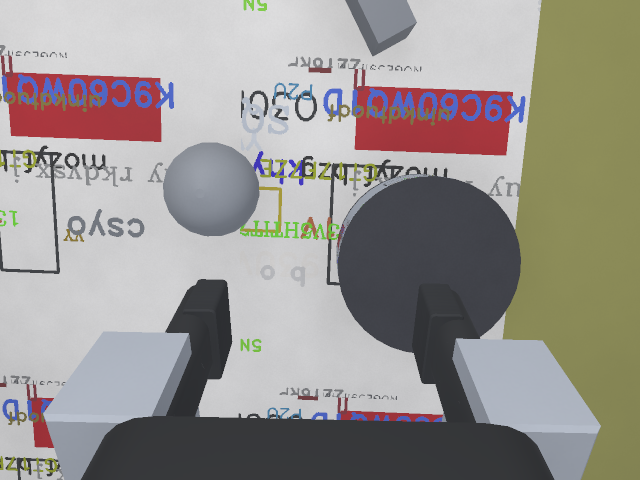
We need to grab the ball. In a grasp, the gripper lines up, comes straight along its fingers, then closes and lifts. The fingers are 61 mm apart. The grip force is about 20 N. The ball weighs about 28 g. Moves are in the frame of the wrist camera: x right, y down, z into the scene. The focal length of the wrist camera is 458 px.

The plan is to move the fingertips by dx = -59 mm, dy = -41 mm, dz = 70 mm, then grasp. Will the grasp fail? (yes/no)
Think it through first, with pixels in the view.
Open fingertips: (136, 204) and (262, 206)
Their height above the table: 24 mm
Way in: clear.
The fingers overlap it by 19 mm from their tips.
Width at the pads: 43 mm
Once gripped, the pads press on it about 10° from head-on.
Weight: about 28 g
Center of mass: (212, 190)
The pads can hold that.
Answer: no

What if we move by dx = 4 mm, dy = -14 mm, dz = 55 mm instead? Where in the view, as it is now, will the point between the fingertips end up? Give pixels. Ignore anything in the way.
(330, 264)

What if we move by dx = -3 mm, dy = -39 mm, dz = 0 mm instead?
(313, 196)

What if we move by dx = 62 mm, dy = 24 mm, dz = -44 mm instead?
(589, 449)

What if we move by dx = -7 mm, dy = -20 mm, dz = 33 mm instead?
(304, 250)
